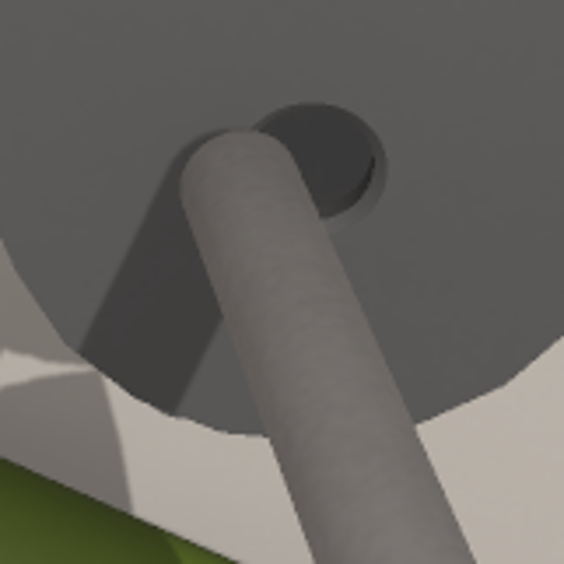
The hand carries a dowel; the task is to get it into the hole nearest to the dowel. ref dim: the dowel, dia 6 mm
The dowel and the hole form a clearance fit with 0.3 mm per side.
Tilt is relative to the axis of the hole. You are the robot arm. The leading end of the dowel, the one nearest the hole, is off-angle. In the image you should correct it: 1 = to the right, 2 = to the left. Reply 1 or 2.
1

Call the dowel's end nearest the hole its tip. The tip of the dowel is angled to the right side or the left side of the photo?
It is angled to the left side.

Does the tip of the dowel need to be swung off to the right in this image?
Yes.

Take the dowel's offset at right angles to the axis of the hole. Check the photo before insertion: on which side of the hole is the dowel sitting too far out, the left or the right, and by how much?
The left, 3.6 mm

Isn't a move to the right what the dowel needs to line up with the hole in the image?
Yes
